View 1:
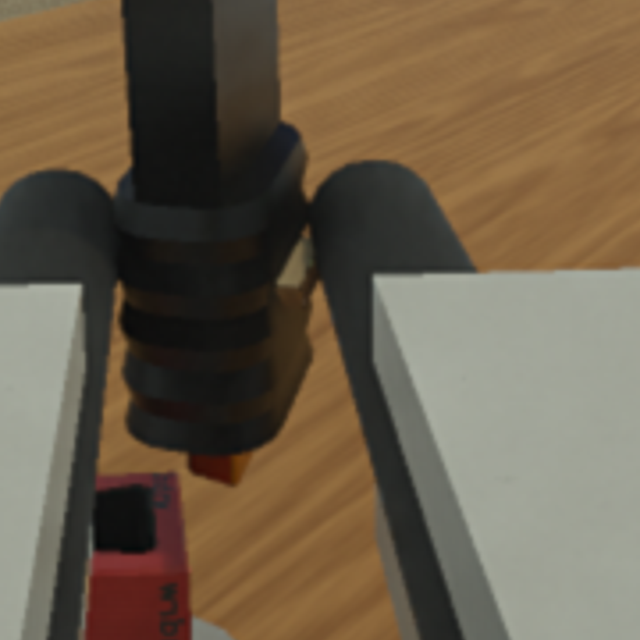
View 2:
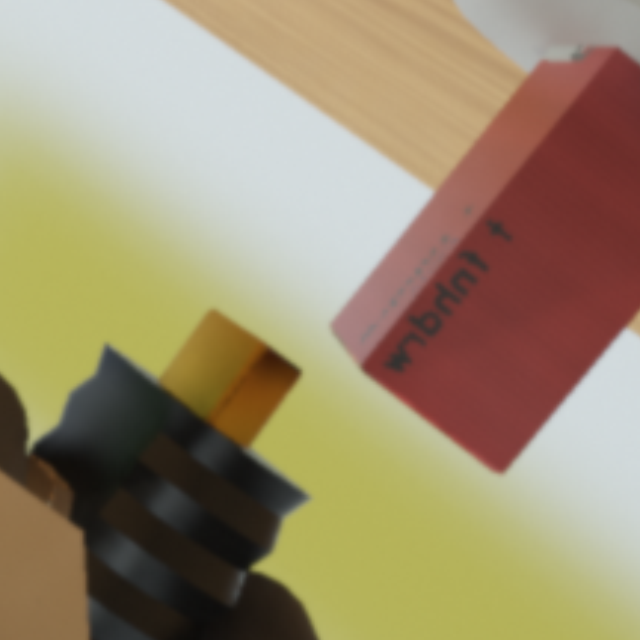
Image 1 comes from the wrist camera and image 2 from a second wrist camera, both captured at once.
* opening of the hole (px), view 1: (113, 518)
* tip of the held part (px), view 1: (225, 453)
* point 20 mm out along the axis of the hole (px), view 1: (104, 299)
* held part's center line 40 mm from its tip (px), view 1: (205, 23)
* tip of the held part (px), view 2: (260, 340)
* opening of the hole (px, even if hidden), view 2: (407, 398)
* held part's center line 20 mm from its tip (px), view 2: (101, 559)
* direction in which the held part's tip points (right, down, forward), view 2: [0.58, -0.81, -0.05]
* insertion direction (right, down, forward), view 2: [0.60, -0.78, -0.16]
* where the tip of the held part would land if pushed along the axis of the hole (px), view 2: (289, 303)
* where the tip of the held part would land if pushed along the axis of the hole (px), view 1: (226, 489)

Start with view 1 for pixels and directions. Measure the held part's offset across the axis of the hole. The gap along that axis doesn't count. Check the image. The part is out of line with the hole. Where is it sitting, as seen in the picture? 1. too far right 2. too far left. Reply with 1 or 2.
1

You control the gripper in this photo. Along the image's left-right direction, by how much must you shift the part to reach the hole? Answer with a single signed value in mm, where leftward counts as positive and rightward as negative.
+10.0 mm

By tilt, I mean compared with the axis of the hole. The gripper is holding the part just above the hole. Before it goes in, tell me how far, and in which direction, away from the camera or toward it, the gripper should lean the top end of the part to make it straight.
6 degrees, away from the camera

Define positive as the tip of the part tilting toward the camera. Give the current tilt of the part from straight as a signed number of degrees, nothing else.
-6

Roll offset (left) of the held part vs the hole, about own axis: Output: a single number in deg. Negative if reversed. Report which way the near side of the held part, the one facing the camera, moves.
20

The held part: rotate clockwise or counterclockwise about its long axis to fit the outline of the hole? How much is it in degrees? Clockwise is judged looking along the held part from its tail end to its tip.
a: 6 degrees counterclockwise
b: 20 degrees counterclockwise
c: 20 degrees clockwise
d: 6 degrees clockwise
b

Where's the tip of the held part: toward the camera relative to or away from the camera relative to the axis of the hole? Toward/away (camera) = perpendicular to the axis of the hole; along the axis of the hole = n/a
away

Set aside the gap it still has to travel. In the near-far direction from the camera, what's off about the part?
It's too far from the camera.

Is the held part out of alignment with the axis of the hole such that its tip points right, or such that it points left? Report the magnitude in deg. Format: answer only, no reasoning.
right, 1 degree

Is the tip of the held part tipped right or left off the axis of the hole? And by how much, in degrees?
right, 1 degree

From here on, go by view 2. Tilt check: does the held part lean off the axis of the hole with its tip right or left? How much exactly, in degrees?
left, 3 degrees

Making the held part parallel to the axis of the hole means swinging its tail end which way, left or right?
left
